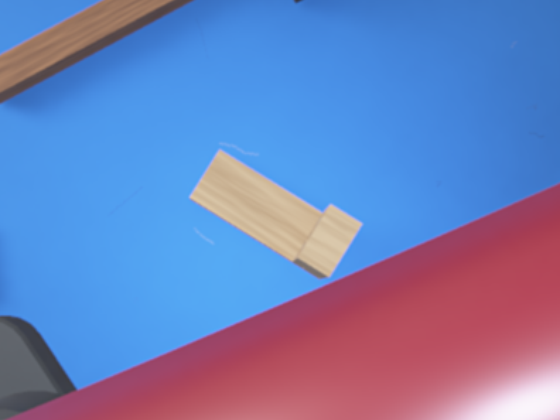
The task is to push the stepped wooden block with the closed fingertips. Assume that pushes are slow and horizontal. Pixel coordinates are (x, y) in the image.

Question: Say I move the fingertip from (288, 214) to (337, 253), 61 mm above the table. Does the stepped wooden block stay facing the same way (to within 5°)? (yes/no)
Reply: yes

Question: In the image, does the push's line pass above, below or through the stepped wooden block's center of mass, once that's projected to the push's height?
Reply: Through it

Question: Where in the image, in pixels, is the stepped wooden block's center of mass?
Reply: (293, 227)

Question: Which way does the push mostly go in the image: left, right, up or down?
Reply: right
